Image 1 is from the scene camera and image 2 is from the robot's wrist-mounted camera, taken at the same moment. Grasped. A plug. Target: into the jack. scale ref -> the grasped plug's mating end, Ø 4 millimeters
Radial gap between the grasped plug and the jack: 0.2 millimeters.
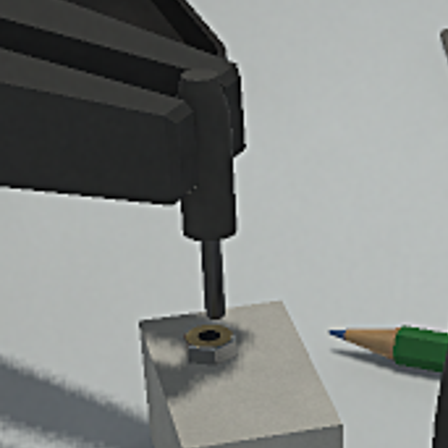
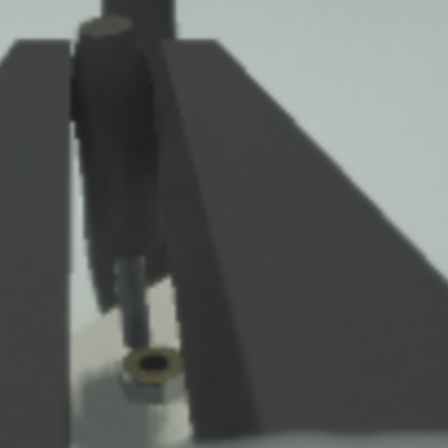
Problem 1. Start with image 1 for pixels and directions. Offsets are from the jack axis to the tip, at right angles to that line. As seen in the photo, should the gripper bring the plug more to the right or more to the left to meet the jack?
It should bring it more to the left.

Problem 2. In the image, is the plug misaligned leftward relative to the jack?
No

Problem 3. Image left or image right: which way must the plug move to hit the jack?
Image left

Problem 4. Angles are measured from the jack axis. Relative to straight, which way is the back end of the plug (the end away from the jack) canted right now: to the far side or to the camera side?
Far side

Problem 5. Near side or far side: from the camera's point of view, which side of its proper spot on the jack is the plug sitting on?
Far side
